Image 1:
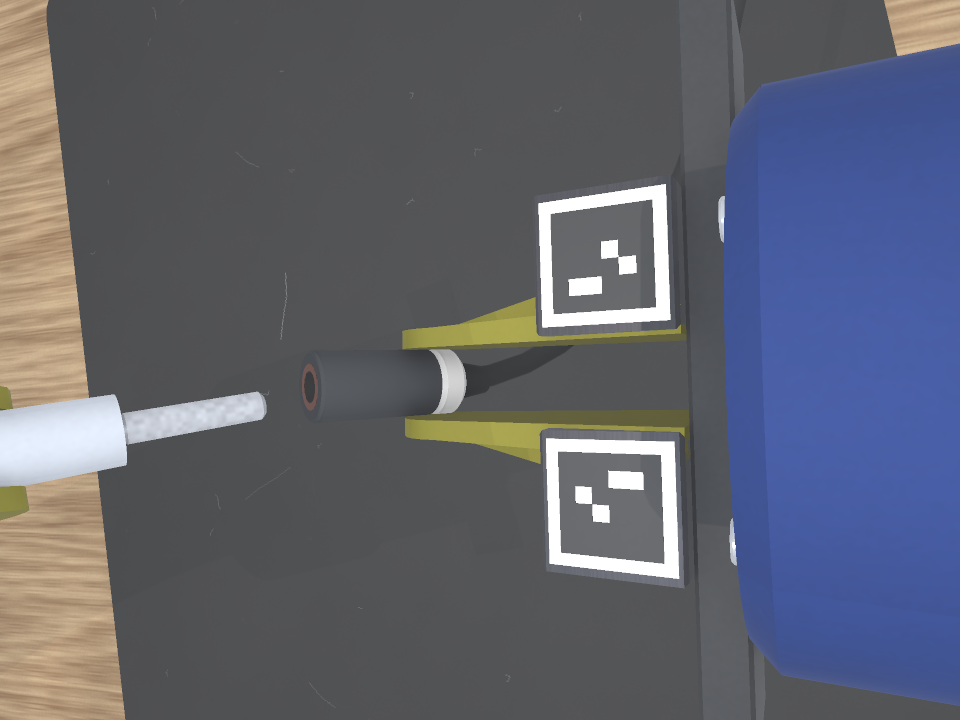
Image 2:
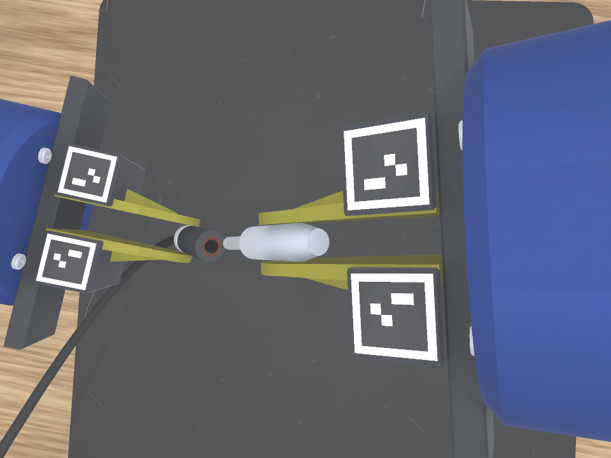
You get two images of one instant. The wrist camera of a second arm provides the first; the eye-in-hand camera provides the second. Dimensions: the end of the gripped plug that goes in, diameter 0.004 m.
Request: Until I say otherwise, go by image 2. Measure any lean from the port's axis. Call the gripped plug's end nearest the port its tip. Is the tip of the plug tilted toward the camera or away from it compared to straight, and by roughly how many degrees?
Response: Away from the camera, 3°
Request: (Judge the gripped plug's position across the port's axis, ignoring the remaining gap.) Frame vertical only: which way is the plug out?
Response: Toward the top
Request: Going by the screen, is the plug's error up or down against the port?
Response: The error is up on the screen.
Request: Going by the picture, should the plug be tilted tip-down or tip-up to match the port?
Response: tip-up
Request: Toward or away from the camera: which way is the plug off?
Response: Away from the camera
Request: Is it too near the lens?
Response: No
